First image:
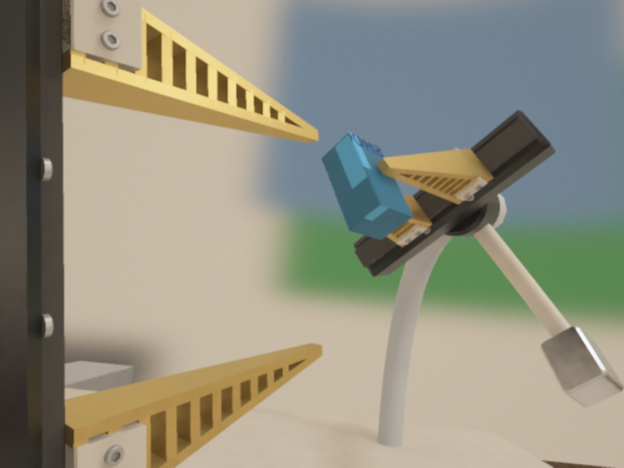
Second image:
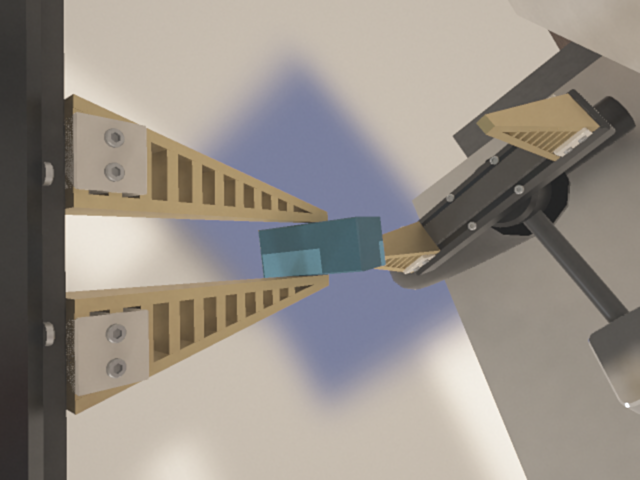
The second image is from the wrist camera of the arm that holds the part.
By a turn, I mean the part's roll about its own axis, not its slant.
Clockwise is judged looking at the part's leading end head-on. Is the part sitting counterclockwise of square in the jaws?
No

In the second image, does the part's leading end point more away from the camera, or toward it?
Away

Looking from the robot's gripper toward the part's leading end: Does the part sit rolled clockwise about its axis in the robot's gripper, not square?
No

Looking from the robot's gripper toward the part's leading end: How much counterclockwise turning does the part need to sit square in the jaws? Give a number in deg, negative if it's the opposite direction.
-5
